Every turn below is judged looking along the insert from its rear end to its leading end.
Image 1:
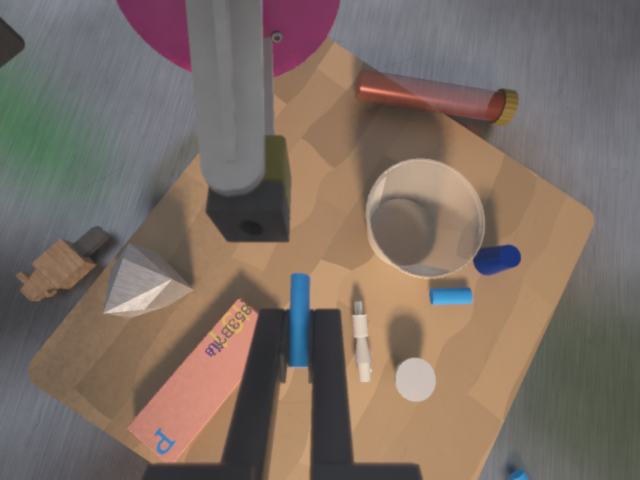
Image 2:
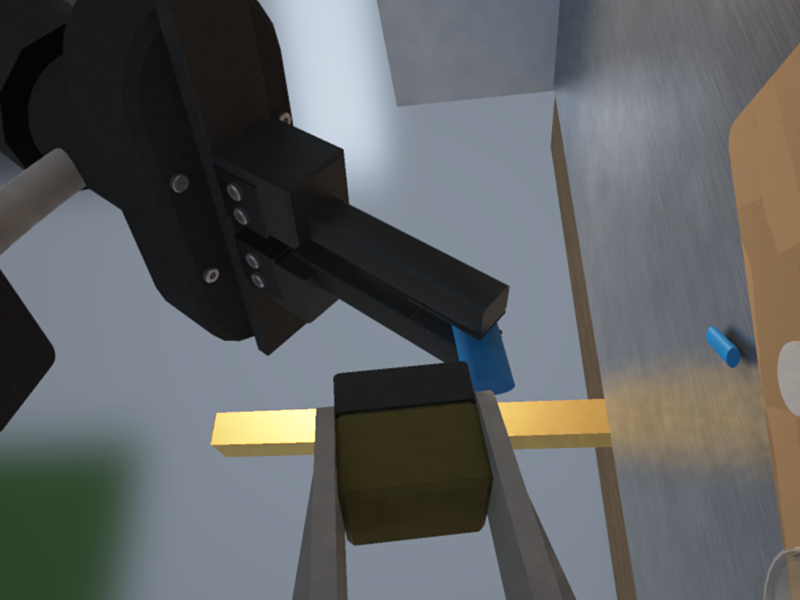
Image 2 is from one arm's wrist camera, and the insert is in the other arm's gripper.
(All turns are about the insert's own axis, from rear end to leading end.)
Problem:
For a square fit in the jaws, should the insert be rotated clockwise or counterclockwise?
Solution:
clockwise
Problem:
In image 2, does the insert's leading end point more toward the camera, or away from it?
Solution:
toward
